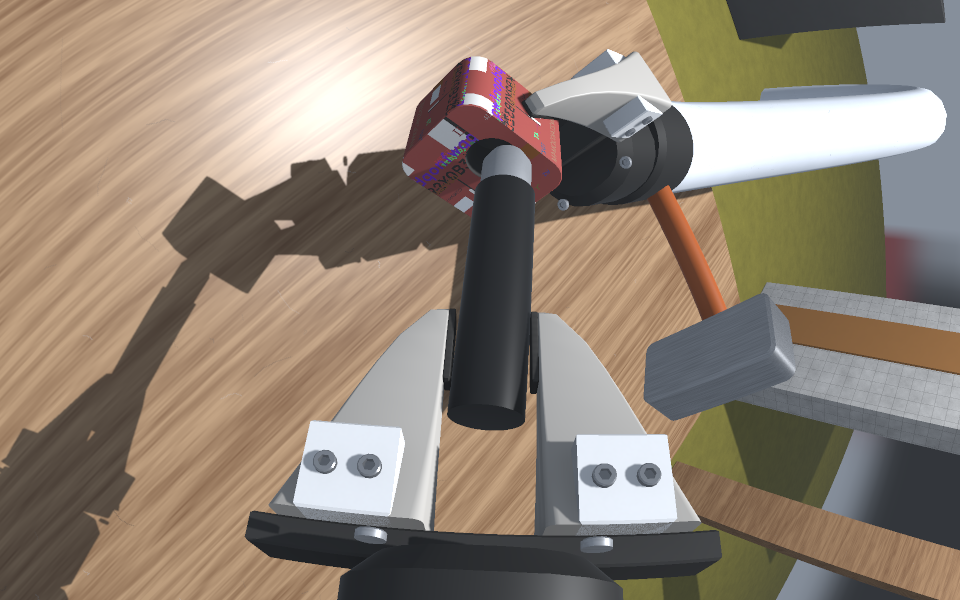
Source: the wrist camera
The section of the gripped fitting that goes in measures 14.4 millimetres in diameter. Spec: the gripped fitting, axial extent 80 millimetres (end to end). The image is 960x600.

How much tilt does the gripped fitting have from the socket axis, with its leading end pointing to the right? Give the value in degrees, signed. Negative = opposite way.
1.2
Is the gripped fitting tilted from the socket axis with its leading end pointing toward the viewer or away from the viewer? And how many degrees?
Toward, 4.4 deg
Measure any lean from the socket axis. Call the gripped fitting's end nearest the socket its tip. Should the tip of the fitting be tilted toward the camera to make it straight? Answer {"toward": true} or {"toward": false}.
{"toward": false}
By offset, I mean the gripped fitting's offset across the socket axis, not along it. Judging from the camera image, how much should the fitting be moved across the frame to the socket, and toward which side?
4 mm toward the left
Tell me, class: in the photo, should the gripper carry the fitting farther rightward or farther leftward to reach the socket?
It should carry it farther leftward.
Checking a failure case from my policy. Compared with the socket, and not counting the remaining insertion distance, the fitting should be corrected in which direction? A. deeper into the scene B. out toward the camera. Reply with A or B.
A
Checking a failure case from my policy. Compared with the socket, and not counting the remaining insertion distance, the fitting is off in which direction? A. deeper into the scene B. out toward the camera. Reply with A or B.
B
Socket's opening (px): (492,159)
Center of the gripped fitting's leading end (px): (507,157)
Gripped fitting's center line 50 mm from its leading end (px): (496,301)
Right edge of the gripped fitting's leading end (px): (525,159)
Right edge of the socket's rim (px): (520,161)
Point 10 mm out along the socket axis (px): (491,181)
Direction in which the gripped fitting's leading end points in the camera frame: [0.09, -0.85, 0.52]
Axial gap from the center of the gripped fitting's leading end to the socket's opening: 1 mm
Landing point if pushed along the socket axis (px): (507,155)
